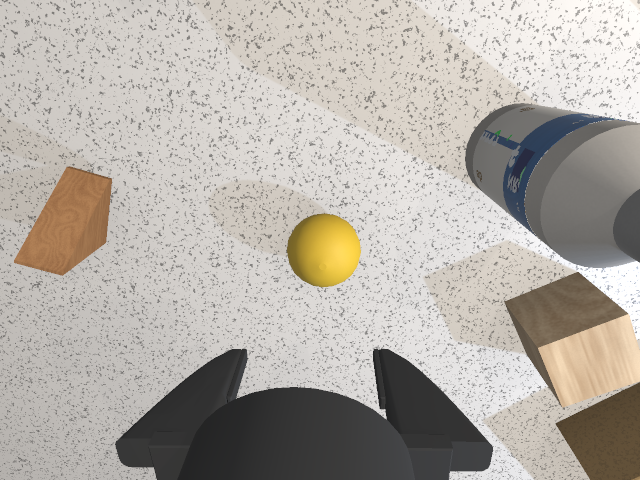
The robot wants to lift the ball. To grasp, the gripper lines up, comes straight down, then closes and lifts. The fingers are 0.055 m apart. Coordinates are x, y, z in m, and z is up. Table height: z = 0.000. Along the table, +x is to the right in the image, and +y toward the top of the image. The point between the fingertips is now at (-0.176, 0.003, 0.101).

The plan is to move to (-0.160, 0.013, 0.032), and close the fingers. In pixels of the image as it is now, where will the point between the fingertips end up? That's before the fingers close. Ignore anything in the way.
(343, 263)

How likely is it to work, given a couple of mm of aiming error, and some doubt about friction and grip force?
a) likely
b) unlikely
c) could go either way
b

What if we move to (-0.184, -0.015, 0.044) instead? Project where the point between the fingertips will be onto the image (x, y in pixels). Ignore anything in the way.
(302, 314)

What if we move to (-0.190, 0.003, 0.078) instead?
(283, 322)

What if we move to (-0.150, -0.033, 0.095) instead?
(364, 407)

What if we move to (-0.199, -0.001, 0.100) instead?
(259, 356)

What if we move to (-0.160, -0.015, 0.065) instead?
(345, 338)

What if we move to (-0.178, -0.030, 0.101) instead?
(307, 410)

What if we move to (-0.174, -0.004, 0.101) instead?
(314, 366)
